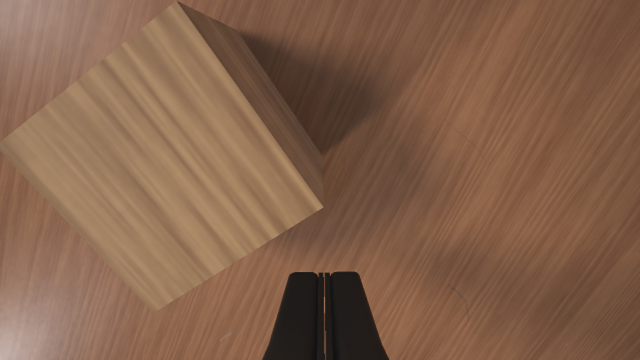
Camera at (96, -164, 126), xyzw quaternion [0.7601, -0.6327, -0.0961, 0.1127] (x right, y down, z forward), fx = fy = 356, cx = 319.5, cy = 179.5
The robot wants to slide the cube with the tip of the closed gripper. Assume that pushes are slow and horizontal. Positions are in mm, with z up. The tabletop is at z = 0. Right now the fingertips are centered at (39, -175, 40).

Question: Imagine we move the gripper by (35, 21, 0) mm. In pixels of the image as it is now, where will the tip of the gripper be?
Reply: (268, 154)

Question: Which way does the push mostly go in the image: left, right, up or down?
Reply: up

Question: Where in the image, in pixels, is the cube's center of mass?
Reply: (200, 152)

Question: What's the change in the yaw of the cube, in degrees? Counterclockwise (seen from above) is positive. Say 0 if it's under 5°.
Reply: 28
